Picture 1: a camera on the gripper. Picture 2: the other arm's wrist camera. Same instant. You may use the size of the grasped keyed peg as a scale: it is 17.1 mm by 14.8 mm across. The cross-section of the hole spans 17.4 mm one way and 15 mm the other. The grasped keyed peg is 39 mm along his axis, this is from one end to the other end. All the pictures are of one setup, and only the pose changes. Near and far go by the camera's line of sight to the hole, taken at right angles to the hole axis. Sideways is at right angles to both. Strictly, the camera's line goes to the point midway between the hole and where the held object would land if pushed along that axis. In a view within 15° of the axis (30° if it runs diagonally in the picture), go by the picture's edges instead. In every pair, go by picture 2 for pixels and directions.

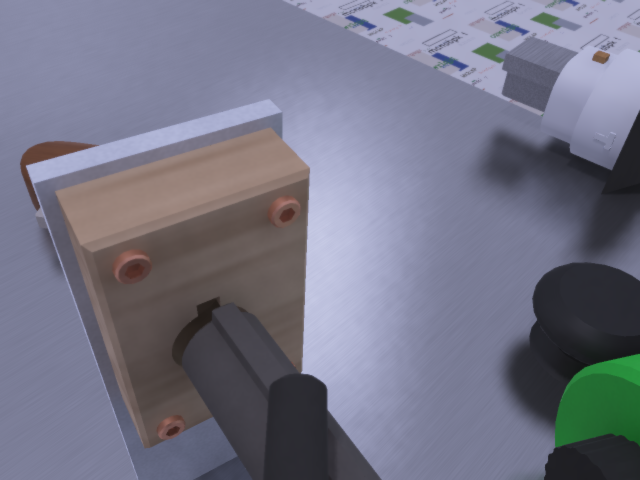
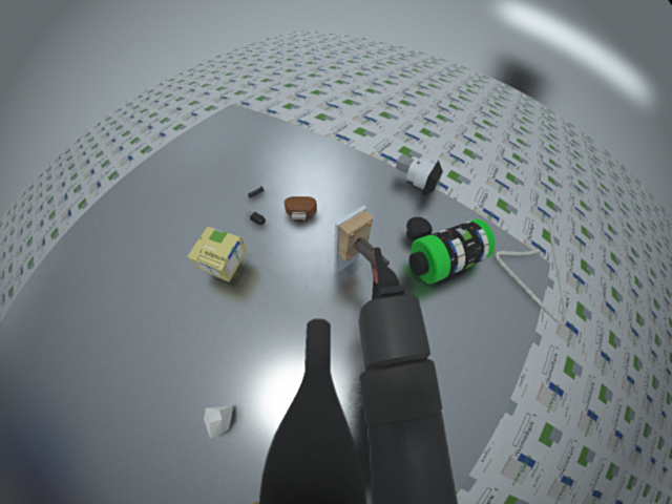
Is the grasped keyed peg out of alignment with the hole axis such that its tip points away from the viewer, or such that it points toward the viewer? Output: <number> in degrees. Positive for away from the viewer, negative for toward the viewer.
-3

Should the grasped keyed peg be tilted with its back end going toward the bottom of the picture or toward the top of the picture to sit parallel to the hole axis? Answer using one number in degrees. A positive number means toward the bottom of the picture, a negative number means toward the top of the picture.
2

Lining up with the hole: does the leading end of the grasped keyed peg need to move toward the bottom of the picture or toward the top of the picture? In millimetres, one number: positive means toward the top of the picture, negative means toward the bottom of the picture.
-1

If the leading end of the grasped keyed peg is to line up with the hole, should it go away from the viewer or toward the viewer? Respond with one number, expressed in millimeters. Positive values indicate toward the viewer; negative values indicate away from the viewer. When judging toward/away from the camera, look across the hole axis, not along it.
-2

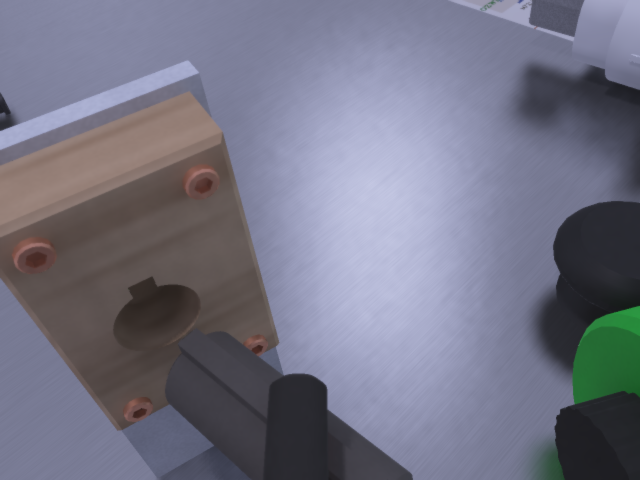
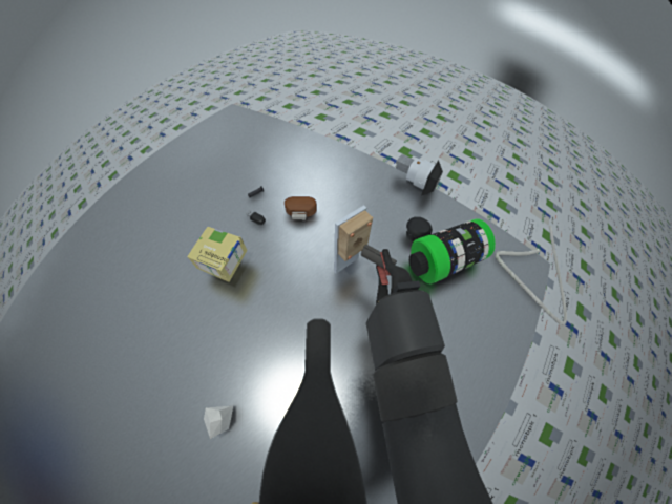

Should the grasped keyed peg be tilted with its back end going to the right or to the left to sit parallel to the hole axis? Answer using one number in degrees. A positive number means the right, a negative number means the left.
-16

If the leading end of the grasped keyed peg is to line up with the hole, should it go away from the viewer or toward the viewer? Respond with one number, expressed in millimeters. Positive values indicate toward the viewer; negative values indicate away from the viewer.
7

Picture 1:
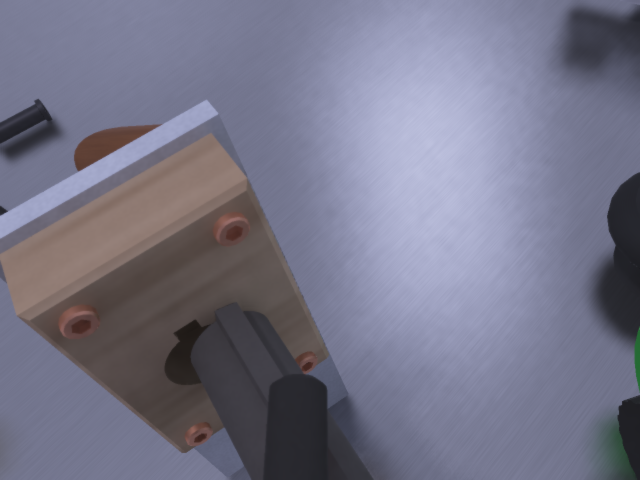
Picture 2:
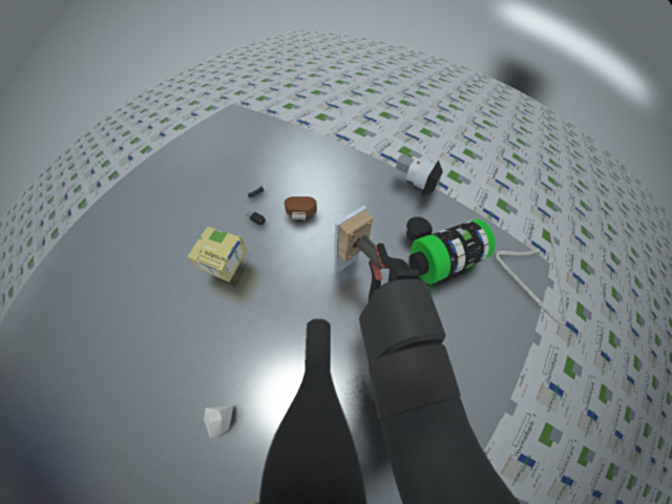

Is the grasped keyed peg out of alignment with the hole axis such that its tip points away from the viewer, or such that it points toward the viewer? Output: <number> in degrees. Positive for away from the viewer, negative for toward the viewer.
0

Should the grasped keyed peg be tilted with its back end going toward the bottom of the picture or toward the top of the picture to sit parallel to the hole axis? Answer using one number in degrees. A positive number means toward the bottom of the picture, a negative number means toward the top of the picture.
0

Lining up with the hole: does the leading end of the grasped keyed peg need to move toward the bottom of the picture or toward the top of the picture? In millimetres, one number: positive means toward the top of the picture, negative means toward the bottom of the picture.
-4

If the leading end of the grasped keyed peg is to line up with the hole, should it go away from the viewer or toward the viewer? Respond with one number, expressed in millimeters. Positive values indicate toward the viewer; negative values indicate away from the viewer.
2

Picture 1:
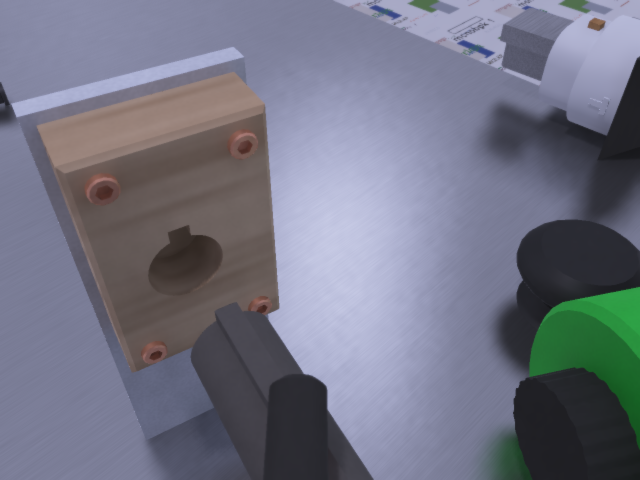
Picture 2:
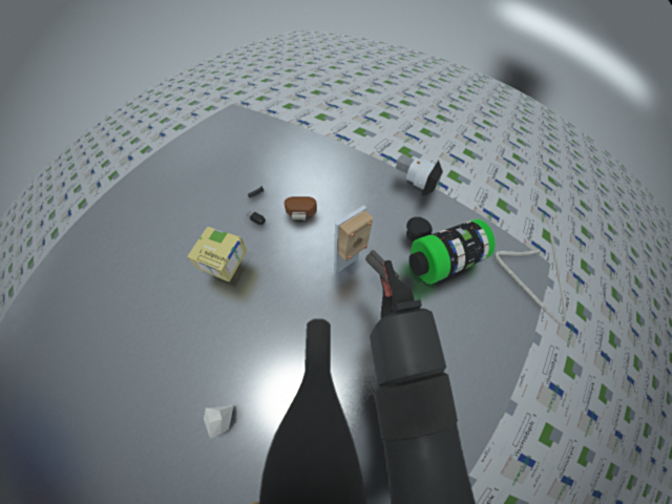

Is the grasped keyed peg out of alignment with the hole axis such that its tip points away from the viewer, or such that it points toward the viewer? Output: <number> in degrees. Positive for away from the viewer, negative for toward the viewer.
0

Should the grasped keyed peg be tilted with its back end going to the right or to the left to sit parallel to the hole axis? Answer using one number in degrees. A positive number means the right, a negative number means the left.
0

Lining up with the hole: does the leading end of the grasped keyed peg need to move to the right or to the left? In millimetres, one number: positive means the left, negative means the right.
0

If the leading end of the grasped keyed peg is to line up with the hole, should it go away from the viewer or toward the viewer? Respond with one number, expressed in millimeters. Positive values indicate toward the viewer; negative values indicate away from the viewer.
0
